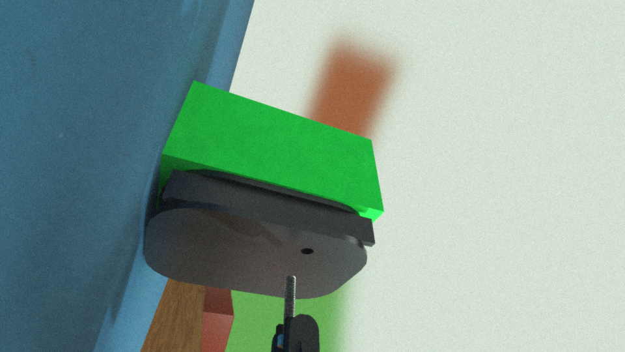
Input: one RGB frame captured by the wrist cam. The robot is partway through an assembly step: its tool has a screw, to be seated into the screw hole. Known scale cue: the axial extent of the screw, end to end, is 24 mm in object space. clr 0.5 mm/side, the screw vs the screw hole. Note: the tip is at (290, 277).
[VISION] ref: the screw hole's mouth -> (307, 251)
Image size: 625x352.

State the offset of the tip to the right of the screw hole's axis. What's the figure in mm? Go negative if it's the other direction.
-6.0
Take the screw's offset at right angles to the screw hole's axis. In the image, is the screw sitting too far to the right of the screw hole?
No
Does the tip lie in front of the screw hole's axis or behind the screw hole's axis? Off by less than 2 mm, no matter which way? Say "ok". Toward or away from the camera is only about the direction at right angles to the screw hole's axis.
behind
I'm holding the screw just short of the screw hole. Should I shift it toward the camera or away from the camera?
I should shift it toward the camera.
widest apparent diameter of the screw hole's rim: 13 px
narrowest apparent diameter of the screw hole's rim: 6 px
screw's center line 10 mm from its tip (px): (289, 304)
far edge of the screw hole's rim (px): (306, 254)
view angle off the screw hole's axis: 62°
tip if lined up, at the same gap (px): (306, 273)
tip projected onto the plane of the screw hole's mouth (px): (291, 255)
